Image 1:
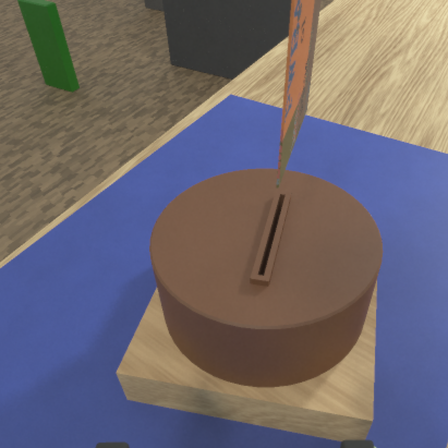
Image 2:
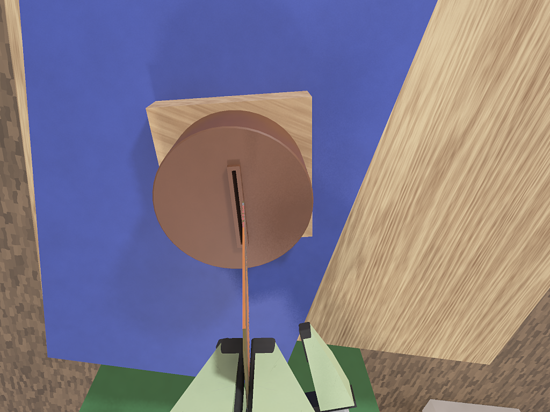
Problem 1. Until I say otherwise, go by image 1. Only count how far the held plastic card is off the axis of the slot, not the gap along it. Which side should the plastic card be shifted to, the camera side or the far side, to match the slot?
The camera side, 1.2 mm.

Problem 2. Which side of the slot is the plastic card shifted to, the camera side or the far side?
The far side, 1.2 mm.

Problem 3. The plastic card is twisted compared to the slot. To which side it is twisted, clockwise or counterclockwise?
Clockwise

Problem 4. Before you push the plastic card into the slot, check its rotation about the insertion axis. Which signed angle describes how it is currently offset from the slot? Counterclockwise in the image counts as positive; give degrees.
-3°

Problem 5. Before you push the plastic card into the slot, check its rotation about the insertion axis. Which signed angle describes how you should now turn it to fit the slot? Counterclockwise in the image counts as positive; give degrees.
+3°

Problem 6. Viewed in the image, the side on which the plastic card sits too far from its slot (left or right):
Right

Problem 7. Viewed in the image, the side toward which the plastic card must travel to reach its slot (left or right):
Left

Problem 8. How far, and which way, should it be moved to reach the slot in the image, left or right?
6.7 mm left

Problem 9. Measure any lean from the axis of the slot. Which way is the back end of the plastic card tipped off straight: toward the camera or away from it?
The back end is tipped toward the camera.

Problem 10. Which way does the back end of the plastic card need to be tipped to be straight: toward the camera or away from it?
The back end needs to be tipped away from the camera.

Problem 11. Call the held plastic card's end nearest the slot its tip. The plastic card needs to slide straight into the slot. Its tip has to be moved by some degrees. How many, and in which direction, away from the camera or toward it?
3 degrees, toward the camera.

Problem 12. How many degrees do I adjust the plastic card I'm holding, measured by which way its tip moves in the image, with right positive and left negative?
2°
